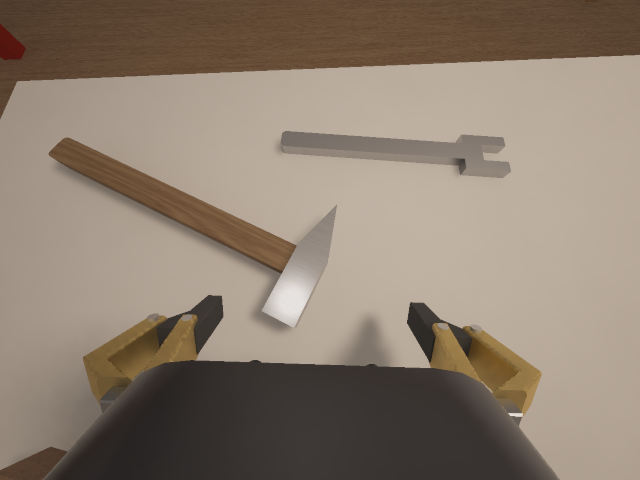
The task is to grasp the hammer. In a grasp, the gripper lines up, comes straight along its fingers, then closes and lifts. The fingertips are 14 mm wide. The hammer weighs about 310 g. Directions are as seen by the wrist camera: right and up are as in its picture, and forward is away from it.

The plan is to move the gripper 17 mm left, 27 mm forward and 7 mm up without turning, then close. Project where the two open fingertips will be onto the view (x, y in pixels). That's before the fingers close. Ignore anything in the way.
(213, 284) and (368, 289)

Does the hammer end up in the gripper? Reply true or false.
true

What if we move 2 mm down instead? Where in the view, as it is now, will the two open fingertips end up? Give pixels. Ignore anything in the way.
(222, 309) and (408, 315)
